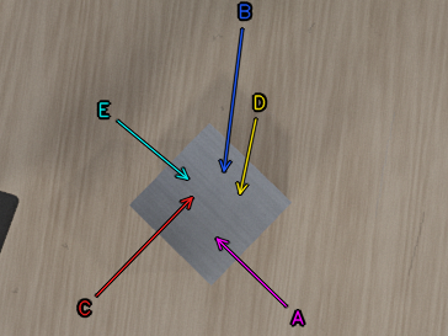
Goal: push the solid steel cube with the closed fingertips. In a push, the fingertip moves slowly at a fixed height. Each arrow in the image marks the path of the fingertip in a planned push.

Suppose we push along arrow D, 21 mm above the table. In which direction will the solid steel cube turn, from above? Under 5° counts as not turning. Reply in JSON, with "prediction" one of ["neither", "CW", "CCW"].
{"prediction": "CW"}

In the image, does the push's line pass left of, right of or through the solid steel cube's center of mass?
Right of it

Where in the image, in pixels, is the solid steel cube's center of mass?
(218, 203)

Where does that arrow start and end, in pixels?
From (255, 119) to (240, 193)
